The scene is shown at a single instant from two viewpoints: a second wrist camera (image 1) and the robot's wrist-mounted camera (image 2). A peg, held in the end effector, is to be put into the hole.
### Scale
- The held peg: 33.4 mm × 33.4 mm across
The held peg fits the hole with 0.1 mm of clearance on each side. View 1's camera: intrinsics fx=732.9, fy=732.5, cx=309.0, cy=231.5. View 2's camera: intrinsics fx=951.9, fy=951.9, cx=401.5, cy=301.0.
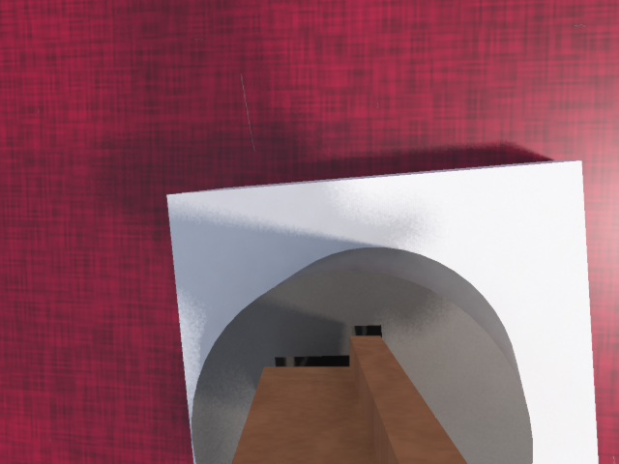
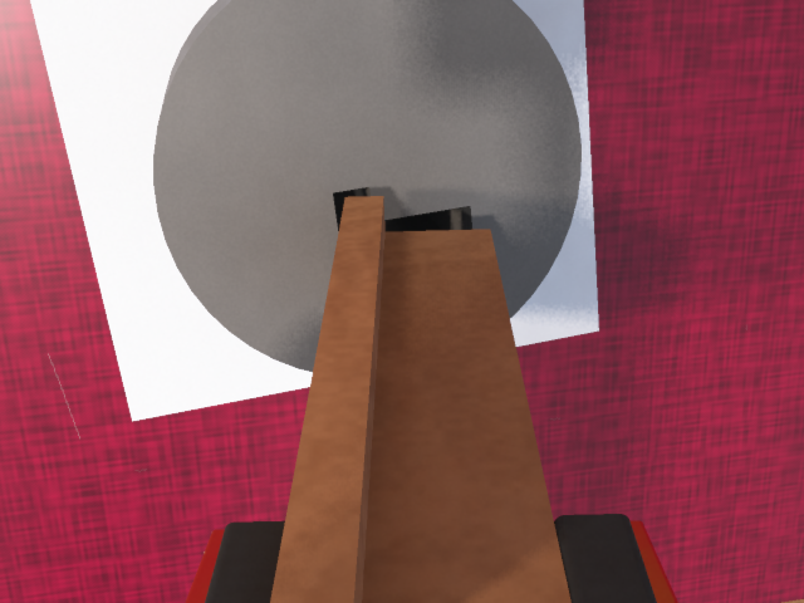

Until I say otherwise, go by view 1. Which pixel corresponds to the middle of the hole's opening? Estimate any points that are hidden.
(330, 381)

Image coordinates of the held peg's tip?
(322, 394)

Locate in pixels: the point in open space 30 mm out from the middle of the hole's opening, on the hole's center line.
(309, 414)

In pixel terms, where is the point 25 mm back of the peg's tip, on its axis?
(324, 416)

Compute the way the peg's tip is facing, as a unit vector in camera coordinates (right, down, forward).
[0.00, 0.00, 1.00]

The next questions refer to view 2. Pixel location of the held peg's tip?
(419, 262)

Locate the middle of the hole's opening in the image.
(408, 247)

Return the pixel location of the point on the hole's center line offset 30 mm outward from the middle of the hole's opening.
(436, 284)

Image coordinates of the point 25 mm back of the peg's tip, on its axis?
(420, 307)

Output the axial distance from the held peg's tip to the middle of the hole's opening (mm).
12.6

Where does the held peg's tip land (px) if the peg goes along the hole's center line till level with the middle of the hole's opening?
(408, 247)

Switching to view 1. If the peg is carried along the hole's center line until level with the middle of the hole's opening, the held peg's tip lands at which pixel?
(330, 381)

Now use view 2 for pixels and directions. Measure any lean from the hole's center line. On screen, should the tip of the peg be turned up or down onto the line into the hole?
down

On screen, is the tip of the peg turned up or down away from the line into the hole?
up

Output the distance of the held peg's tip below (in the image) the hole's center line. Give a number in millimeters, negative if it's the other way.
0.0

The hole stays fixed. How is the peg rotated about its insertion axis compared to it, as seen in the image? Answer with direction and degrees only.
clockwise 4 degrees
